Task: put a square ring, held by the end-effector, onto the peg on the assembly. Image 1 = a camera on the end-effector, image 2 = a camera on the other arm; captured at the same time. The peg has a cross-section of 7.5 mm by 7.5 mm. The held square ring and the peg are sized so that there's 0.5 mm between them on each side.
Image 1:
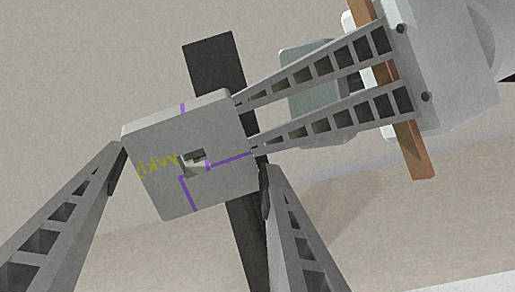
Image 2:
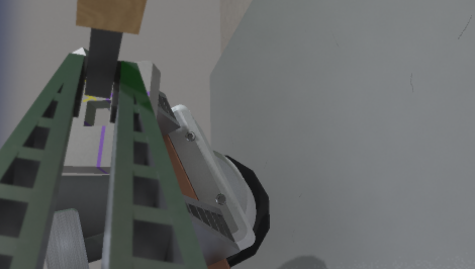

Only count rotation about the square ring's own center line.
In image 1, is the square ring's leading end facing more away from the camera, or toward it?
Away

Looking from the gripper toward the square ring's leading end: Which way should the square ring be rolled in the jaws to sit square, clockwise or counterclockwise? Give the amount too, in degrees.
28 deg clockwise
